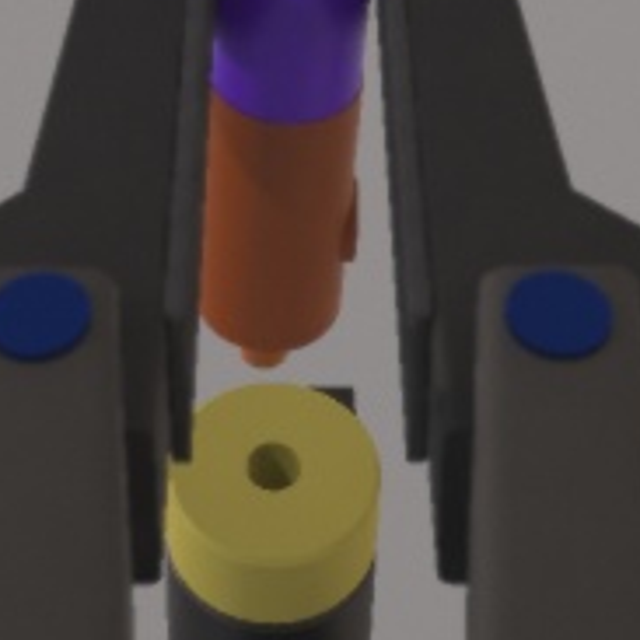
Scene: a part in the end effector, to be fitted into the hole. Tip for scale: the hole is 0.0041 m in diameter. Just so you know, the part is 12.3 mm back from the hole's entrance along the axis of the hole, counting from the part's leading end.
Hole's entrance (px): (273, 466)
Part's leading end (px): (263, 349)
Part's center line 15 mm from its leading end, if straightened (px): (267, 183)
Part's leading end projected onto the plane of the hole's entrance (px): (260, 472)
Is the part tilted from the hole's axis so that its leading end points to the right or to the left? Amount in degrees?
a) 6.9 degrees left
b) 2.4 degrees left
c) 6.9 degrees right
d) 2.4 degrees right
b
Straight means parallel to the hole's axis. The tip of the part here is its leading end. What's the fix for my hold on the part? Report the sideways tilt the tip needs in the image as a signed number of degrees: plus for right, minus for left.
2.4°
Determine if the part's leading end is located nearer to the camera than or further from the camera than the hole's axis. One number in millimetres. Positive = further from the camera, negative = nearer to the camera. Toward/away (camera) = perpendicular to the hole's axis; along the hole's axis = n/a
-0.6
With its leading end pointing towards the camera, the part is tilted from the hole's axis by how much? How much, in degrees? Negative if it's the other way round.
0.1
